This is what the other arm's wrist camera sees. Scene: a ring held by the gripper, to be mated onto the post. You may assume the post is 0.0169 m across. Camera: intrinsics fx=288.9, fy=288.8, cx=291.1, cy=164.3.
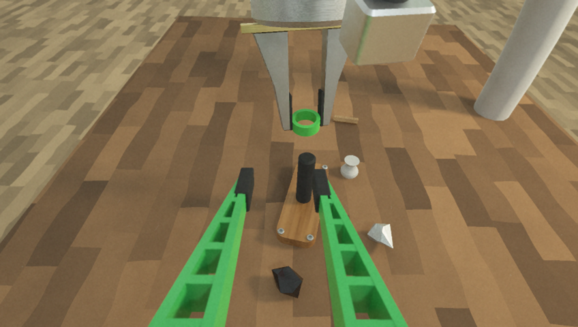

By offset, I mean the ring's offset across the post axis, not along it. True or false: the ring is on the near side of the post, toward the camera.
False
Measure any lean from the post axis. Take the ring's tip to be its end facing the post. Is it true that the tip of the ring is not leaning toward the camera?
Yes
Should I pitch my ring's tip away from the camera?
No.
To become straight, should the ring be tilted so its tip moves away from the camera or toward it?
It should be tilted so its tip moves toward the camera.
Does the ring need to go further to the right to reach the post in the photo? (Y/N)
Y
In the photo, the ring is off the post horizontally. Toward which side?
The left side
